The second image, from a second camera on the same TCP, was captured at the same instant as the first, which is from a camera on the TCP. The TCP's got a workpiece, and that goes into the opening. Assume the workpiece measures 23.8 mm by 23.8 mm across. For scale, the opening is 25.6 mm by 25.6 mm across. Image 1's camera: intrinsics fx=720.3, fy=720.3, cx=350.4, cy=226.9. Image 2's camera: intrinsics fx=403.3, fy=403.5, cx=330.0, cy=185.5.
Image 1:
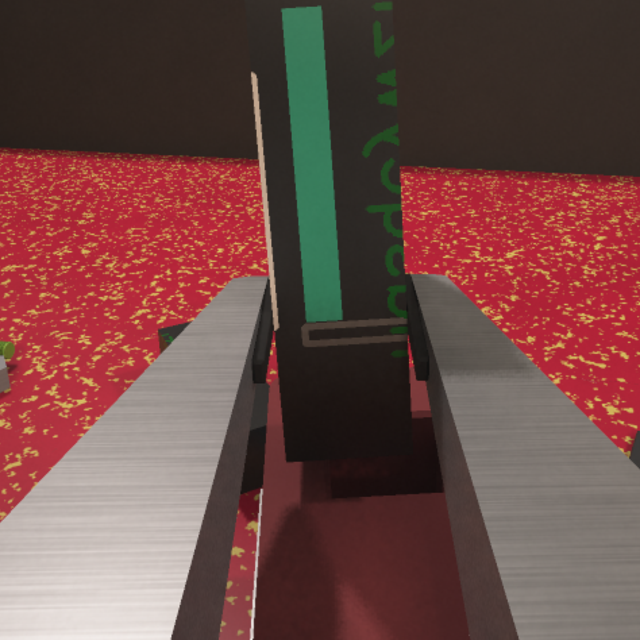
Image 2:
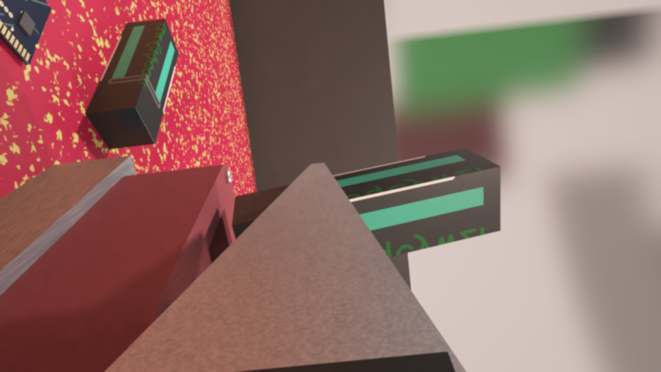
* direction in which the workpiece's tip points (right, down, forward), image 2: [-0.97, 0.21, -0.11]
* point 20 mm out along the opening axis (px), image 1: [390, 366]

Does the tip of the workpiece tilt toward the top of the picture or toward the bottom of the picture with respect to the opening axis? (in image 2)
down

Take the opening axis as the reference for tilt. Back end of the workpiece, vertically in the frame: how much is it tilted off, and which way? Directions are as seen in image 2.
5.7°, up
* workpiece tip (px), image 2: [242, 241]
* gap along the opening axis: 7.9 mm
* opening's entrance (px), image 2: [225, 260]
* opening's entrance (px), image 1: [389, 450]
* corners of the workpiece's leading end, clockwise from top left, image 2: [235, 196], [250, 253], [249, 290], [231, 225]
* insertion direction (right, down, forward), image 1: [0.01, 0.94, 0.33]

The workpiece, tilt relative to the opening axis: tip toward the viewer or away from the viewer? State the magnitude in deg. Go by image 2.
toward, 4.4°

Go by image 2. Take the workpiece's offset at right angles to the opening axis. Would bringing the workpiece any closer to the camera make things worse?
Yes

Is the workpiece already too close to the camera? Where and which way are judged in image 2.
Yes
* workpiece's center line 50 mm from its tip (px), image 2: [383, 209]
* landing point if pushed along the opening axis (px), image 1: [349, 460]
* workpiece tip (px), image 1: [348, 427]
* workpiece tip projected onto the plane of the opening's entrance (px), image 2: [219, 243]
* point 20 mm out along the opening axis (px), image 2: [282, 253]

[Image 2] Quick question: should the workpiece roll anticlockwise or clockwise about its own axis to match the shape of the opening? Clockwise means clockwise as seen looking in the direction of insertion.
anticlockwise
